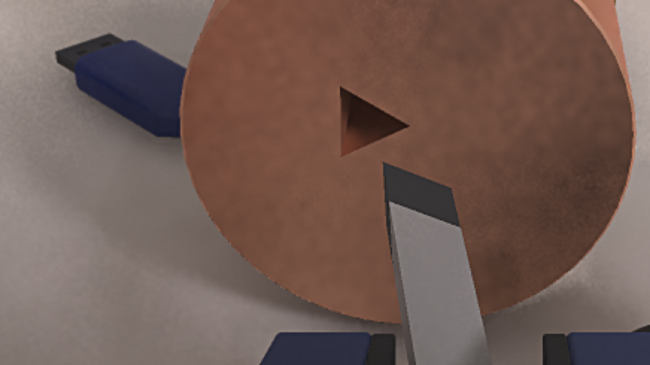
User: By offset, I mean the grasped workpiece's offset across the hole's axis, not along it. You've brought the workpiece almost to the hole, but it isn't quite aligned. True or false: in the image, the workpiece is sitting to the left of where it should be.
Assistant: False
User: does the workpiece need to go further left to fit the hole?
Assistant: yes
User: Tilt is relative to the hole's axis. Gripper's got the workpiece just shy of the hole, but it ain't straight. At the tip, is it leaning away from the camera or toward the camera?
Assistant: Toward
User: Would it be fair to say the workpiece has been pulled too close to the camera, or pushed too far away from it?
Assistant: pulled
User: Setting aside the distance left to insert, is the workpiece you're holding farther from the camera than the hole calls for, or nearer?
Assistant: Nearer
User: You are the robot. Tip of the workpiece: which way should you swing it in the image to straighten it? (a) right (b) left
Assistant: a
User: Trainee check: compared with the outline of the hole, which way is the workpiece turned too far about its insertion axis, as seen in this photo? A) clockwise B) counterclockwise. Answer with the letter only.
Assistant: B
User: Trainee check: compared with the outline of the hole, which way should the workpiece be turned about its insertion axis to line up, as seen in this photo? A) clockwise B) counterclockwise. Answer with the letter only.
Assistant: A
